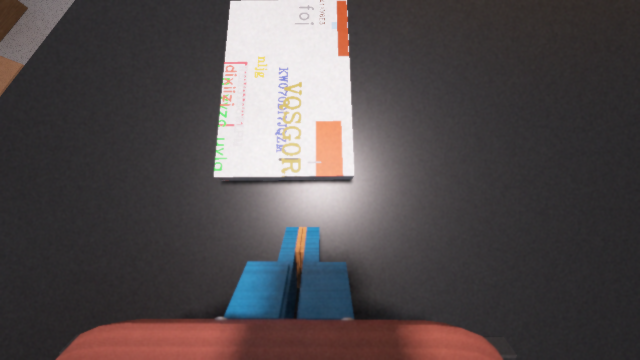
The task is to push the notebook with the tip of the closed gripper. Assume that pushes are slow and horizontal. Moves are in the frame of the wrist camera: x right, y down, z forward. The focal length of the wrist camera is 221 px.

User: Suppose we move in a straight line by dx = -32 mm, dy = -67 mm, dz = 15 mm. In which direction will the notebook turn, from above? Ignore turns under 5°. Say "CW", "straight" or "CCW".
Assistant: CW

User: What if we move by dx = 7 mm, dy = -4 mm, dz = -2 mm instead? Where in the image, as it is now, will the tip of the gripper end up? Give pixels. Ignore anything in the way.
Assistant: (315, 238)

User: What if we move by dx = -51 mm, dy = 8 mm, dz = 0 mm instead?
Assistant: (211, 258)

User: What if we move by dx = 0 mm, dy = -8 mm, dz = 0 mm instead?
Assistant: (303, 229)
